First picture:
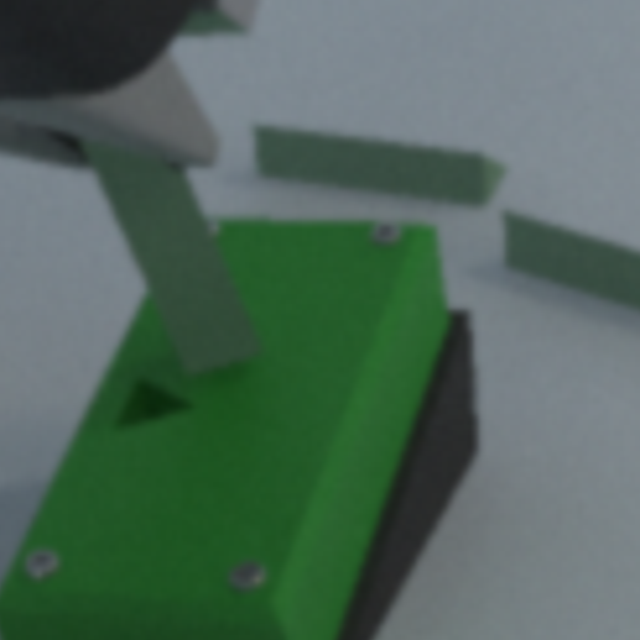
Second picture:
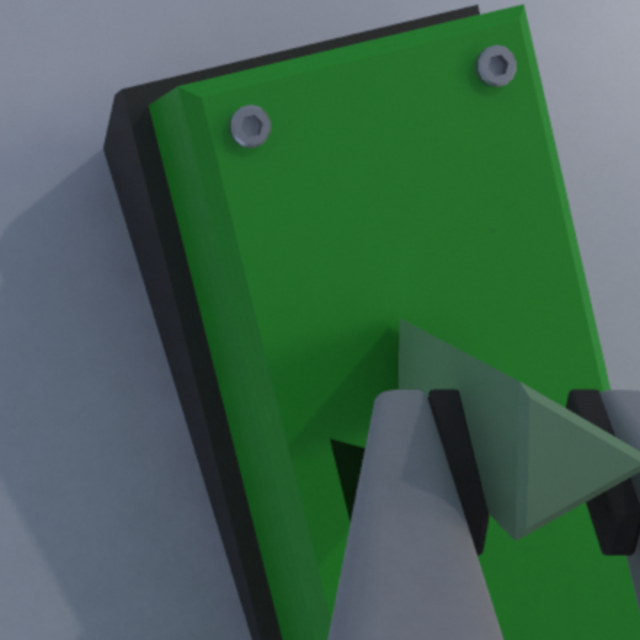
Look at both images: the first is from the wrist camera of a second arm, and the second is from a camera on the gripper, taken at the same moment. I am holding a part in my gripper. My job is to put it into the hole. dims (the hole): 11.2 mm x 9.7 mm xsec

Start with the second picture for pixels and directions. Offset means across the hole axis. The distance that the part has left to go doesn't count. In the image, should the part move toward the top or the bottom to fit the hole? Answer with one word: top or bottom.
bottom
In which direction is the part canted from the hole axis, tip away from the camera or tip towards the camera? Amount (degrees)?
10° away
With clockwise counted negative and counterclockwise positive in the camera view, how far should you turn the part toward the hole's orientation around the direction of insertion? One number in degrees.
+14°
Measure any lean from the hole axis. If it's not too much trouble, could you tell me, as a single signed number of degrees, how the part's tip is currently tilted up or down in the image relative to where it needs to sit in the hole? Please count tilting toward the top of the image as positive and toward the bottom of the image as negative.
+6°
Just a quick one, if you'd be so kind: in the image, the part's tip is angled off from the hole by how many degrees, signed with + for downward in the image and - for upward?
-6°
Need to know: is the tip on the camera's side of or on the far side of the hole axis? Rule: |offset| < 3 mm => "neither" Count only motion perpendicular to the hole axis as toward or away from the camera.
neither
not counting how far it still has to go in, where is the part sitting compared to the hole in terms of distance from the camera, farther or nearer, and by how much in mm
farther, 2.0 mm
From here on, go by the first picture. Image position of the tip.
(228, 354)
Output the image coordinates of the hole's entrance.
(148, 404)
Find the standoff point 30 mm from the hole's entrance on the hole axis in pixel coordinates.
(102, 208)
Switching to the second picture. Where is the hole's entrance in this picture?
(373, 483)
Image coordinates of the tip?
(428, 369)
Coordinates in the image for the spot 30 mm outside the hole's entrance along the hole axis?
(495, 535)
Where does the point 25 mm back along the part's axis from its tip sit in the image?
(480, 404)
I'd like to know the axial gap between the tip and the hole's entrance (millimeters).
0.9
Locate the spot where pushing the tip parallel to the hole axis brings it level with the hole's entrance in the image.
(425, 369)
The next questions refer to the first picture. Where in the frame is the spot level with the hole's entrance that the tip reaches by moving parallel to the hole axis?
(229, 359)
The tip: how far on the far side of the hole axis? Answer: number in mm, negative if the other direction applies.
5.4
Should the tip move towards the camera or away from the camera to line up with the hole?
towards
